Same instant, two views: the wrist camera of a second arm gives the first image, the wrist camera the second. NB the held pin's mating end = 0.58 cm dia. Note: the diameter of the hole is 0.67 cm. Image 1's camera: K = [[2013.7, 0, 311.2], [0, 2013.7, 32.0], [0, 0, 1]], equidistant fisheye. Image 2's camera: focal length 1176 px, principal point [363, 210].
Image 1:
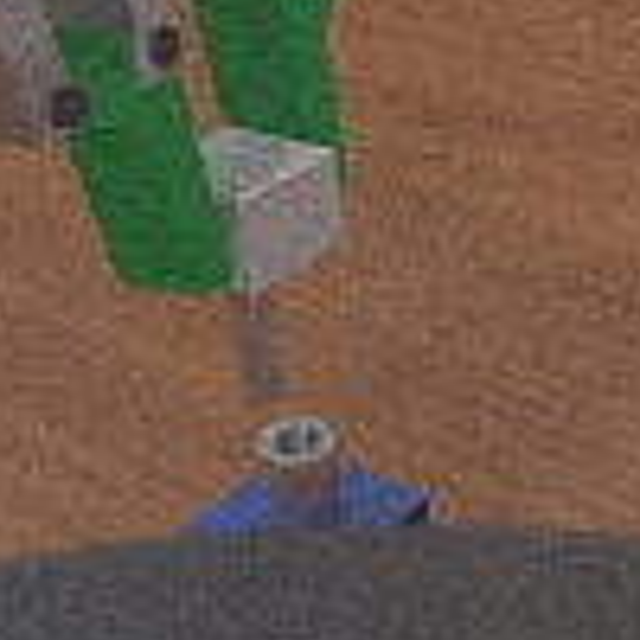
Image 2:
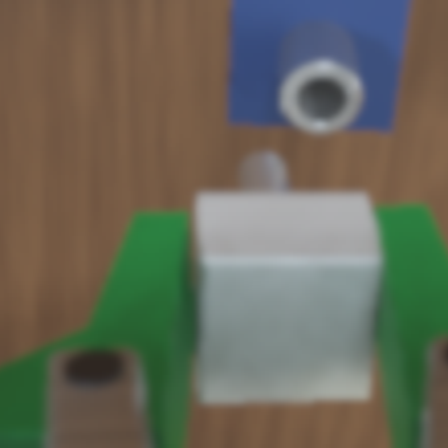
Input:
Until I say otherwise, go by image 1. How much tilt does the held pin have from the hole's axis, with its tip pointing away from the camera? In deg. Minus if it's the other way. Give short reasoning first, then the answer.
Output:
Tip at [264, 394]
30 mm back along its center line: [234, 175]
If it were straight, that would be at [235, 186]
The difference has a component of 12.6 px farther from the camera
At about 4.06 px/mm, that's 12.6 / 4.06 = 3.1 mm
Its back end leans asin(3.1 / 30) = 6° that way, so its tip points closer to the camera
=> -6
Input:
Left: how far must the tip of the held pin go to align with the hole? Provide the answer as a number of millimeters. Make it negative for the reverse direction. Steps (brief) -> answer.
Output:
Tip at [264, 394], hole at [296, 438]
Gap along the axis ≈ 12.7 mm
Pushed straight in, it lands at [276, 475]
Its miss has a component of 24.6 px left
Scale that way ≈ 7.72 px/mm
Offset = 24.6 / 7.72 = 3.2 mm
=> -3.2
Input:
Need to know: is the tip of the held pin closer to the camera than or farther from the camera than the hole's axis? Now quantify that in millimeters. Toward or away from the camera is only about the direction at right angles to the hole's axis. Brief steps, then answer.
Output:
Image 1: tip at [264, 394], hole at [296, 438]
Image 2: tip at [262, 173], hole at [321, 100]
Let g be the gap along the axis, d the offset away from image 1's camera, and s the offset to the right in image 1
s ≈ -3.2 mm
In image 1 it looks 5.9 mm out along the axis: 0.81 g + 0.59 d = 5.9
In image 2 it looks 7.9 mm out along the axis: 0.5 g - 0.51 d + 0.7 s = 7.9
Solving: g = 12.7 mm, d = -7.4 mm
=> 7.4 mm closer
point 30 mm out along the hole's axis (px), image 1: [270, 243]
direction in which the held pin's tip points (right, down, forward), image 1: [0.11, 0.94, 0.32]
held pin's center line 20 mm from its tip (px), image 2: [278, 266]
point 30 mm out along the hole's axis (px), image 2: [335, 241]
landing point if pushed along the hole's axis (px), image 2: [261, 118]
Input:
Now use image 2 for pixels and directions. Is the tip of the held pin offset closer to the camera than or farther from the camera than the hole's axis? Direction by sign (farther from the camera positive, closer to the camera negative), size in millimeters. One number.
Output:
2.2
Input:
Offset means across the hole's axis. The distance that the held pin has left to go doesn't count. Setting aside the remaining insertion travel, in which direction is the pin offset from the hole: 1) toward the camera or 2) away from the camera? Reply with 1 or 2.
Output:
2
